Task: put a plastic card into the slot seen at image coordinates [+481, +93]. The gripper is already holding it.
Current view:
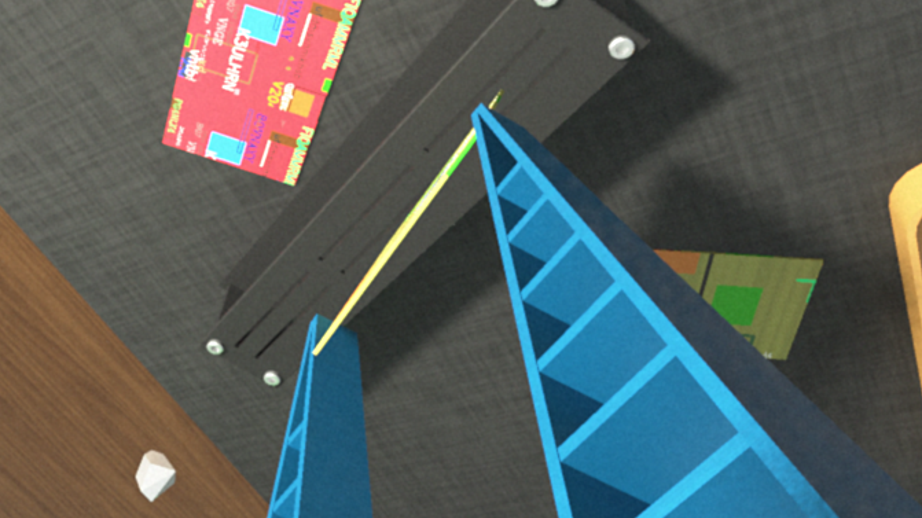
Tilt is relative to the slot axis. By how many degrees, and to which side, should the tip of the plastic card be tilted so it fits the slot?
5° to the left
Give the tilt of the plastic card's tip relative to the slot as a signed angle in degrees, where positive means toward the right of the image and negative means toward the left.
+5°
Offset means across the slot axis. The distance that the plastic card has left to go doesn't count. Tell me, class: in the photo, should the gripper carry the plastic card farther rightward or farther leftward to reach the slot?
It should carry it farther rightward.
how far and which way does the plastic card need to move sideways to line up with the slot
9.8 mm right
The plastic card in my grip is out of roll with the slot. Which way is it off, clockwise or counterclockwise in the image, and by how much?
Counterclockwise, by 4°.
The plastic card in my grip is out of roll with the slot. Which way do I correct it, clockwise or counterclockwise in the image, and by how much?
Clockwise, by 4°.
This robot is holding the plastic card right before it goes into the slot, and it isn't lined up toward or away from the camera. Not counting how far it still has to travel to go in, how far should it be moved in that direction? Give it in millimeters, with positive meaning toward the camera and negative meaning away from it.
+4.5 mm
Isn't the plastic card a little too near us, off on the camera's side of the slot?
No
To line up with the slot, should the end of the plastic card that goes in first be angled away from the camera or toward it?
toward
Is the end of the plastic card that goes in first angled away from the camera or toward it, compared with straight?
away
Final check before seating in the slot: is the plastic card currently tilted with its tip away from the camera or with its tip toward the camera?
It is tilted with its tip 27° away from the camera.
